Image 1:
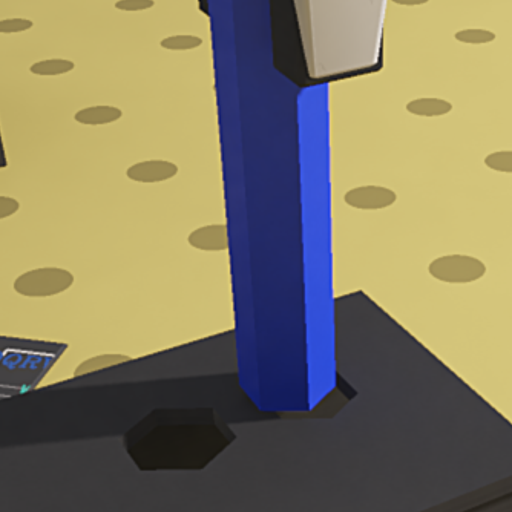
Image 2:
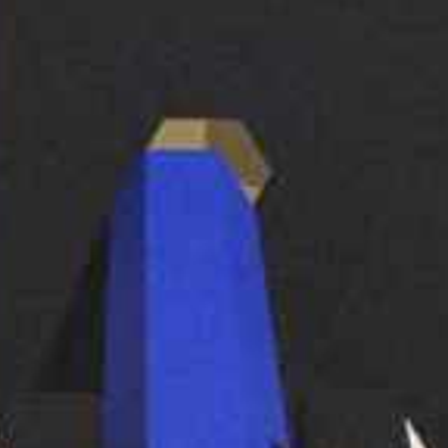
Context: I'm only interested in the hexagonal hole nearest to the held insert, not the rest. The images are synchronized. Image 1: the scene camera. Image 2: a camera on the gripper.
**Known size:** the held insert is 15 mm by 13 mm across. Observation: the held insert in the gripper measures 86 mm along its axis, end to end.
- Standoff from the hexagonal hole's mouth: 0.5 mm
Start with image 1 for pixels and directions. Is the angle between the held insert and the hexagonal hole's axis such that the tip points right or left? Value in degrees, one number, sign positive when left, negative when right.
1
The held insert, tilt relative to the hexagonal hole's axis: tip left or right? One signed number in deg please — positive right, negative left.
-1
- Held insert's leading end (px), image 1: (287, 389)
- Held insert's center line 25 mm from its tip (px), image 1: (280, 252)
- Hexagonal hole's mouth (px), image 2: (202, 178)
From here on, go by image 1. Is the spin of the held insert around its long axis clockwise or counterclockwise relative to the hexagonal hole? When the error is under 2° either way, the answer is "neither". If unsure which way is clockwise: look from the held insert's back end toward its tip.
neither
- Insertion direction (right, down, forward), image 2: [0.07, -0.33, 0.94]
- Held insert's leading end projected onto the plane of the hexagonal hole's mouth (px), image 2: (182, 201)
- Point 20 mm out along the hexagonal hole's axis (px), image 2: (198, 257)
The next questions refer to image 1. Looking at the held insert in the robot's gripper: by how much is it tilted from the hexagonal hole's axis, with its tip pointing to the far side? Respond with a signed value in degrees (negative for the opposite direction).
3
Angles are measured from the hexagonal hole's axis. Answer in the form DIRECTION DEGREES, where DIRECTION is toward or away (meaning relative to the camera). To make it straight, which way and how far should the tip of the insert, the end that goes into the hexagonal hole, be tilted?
toward 3
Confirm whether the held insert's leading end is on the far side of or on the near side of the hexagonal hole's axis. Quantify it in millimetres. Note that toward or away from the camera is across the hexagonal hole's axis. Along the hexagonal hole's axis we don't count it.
0.8 mm to the far side
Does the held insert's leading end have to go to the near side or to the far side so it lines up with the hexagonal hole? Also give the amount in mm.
0.8 mm to the near side
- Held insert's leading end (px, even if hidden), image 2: (182, 203)
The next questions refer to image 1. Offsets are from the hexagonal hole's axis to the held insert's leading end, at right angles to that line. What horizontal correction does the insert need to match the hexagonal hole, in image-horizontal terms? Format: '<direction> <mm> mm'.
right 3.3 mm
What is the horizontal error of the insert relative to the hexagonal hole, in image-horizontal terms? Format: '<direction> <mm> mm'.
left 3.3 mm
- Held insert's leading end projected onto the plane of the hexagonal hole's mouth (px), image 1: (287, 392)
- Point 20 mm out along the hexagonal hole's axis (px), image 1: (301, 283)
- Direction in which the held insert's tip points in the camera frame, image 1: [-0.03, 0.76, 0.65]
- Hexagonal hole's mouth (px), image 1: (309, 393)
